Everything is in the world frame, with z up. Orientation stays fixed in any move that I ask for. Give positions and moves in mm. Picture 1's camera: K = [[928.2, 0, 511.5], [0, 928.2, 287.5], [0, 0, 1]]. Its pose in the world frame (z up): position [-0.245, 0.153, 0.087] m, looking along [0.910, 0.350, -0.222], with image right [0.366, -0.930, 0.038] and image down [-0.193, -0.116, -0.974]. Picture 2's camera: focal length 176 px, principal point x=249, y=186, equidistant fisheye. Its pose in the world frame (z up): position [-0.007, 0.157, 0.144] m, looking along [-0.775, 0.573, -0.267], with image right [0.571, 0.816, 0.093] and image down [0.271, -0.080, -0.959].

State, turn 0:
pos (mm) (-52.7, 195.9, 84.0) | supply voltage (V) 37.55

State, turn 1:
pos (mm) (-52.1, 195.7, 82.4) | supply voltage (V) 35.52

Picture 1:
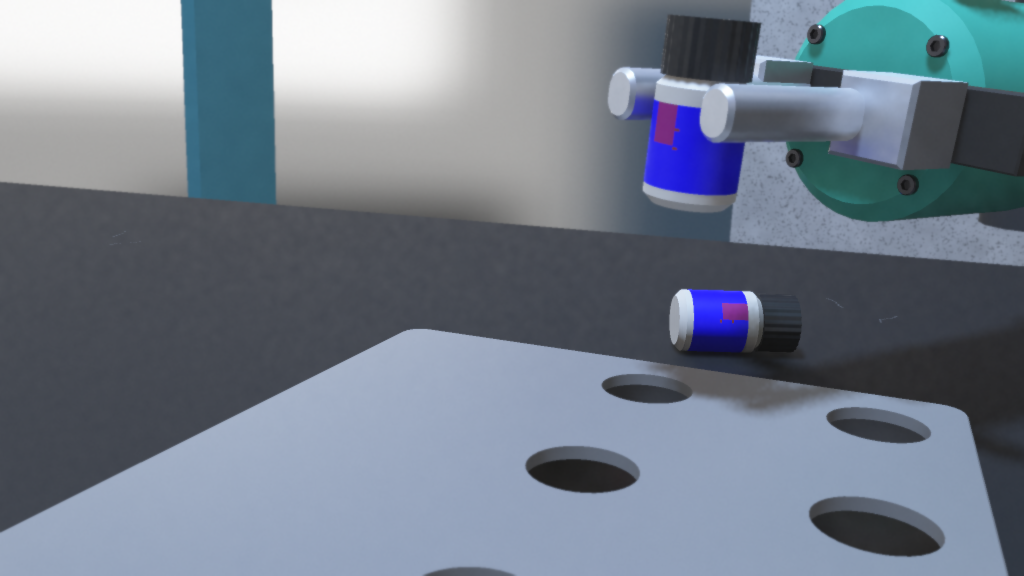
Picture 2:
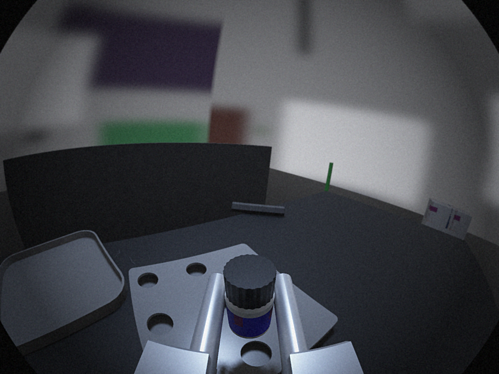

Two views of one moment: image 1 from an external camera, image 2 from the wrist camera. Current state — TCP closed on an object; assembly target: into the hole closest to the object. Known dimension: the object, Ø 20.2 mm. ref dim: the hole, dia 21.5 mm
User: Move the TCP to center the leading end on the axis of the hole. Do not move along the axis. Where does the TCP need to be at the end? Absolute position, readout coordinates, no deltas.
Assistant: (-46.8, 202.8, 82.4)

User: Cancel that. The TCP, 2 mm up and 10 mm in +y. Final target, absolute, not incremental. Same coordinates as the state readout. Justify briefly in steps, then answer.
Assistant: Now at (-52.1, 195.7, 82.4)
Move by (0.0, 10.0, 2.0)
x: -52.1 + 0.0 = -52.1
y: 195.7 + 10.0 = 205.7
z: 82.4 + 2.0 = 84.4
Answer: (-52.1, 205.7, 84.4)
